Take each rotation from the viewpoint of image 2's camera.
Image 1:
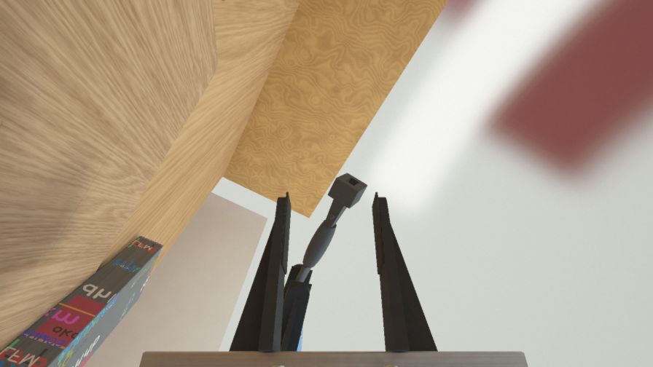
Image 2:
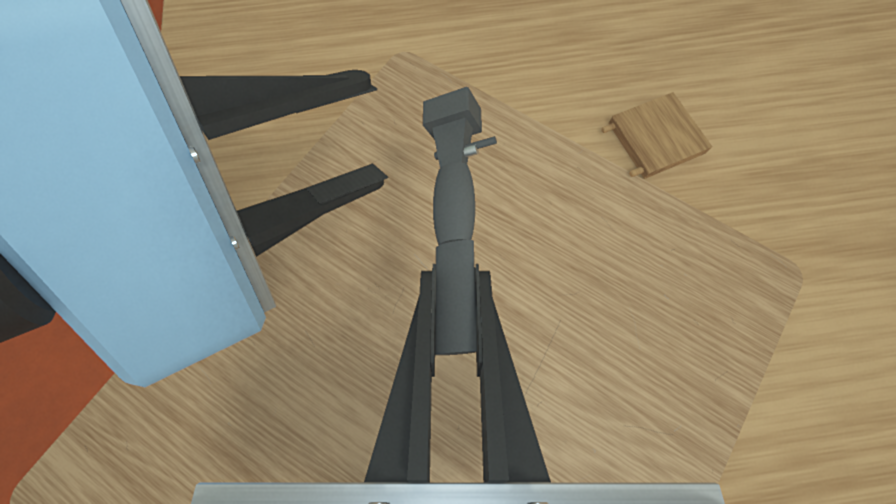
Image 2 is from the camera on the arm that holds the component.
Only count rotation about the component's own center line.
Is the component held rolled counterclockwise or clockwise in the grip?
Counterclockwise
